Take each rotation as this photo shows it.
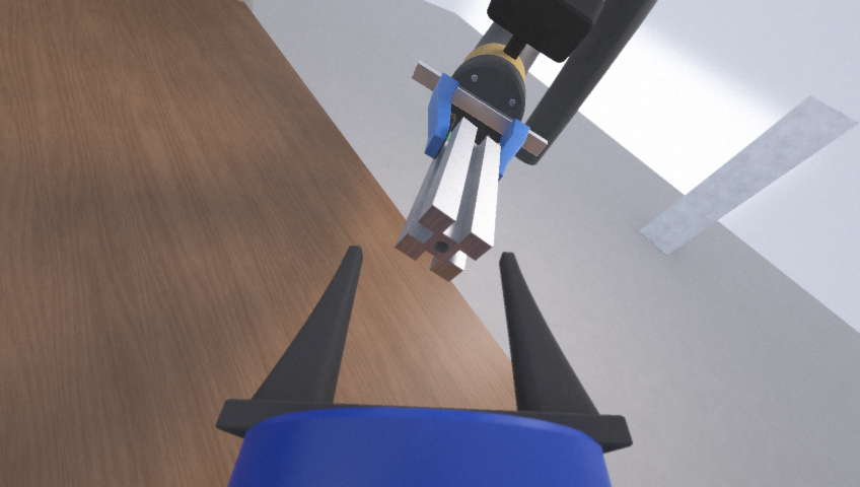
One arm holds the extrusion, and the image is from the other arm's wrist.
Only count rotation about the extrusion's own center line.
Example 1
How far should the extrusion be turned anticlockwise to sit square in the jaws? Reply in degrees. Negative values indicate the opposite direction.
+7.3
